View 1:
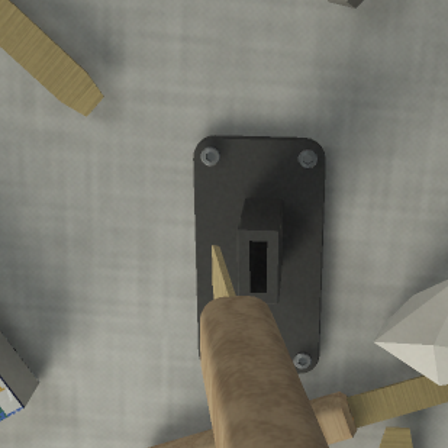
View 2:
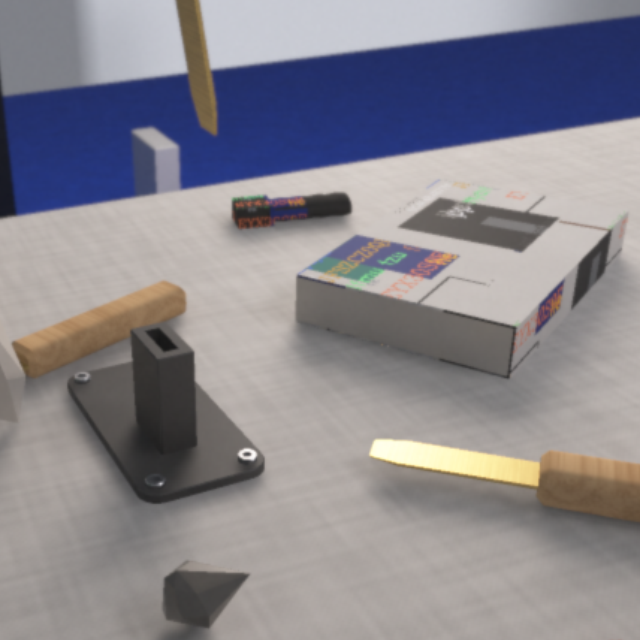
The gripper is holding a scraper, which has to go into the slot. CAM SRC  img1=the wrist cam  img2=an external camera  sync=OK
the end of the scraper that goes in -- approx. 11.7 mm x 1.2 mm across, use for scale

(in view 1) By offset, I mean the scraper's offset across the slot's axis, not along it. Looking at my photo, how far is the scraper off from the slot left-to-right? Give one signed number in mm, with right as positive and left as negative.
-10.6 mm
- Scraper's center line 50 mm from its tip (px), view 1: [238, 348]
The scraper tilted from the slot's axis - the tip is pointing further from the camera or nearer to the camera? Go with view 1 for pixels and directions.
Further
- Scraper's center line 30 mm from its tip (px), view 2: [188, 7]
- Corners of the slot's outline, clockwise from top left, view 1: [249, 240], [267, 241], [266, 293], [249, 292]
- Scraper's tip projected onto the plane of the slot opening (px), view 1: [237, 183]
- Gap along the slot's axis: 67.0 mm
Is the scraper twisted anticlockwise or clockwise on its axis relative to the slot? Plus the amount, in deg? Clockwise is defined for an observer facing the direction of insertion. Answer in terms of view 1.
0 degrees
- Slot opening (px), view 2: [161, 339]
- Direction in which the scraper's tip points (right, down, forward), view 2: [0.20, 0.81, 0.55]
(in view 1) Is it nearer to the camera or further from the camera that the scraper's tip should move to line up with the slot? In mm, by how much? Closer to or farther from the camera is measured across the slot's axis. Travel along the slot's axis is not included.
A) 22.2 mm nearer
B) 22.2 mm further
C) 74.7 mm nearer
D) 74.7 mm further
B
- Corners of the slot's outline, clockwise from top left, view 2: [144, 330], [159, 327], [179, 348], [163, 352]
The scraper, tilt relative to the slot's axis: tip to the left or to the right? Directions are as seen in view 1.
Left
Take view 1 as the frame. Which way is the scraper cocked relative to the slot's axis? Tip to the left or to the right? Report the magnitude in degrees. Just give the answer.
Left, 9 degrees
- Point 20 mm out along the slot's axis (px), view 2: [158, 277]
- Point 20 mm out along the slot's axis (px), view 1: [254, 292]
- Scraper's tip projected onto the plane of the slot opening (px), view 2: [213, 370]
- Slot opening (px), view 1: [258, 267]
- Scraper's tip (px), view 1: [213, 264]
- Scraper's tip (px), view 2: [208, 130]
